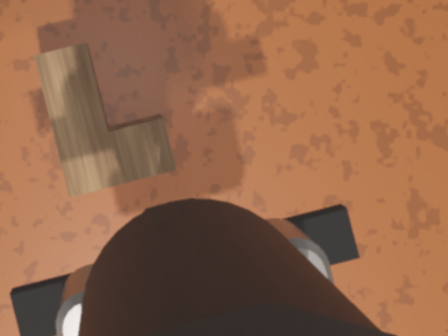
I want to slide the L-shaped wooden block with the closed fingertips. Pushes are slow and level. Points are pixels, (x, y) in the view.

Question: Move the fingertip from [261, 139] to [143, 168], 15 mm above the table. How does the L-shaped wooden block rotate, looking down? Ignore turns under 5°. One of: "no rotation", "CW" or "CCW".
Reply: CW
